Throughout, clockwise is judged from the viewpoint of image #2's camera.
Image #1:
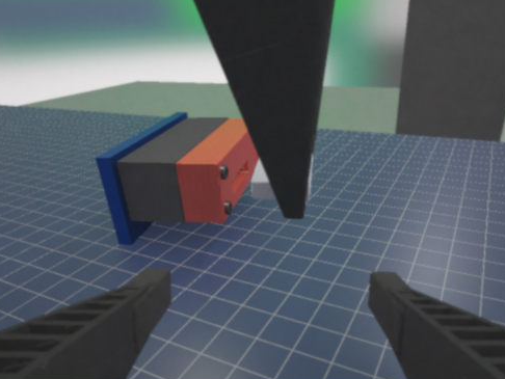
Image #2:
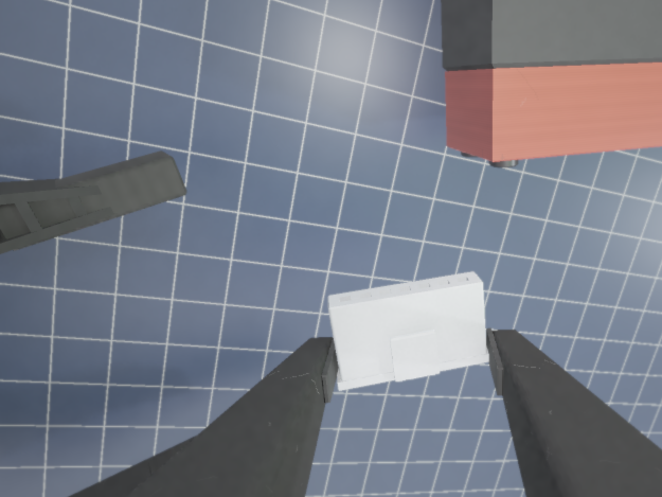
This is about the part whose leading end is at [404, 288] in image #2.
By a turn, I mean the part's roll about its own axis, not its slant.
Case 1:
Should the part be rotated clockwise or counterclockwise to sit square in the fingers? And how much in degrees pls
Clockwise, 10°
